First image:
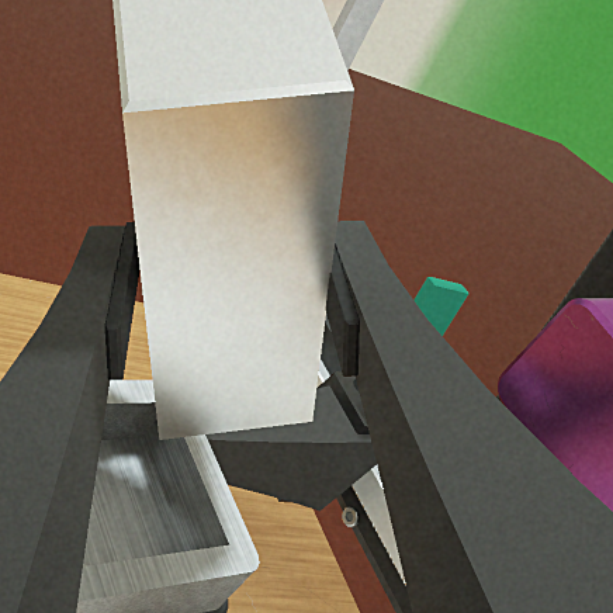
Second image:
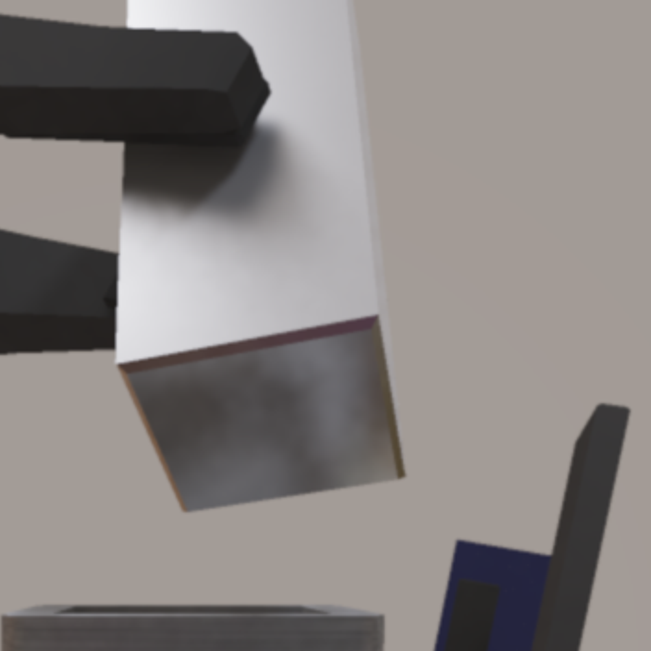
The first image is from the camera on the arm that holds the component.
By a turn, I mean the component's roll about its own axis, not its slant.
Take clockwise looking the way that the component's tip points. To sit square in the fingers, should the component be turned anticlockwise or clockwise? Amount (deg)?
6° clockwise

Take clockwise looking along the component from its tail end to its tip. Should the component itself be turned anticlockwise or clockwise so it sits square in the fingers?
Clockwise

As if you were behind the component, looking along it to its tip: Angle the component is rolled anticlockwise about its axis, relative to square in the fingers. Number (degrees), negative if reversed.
+6
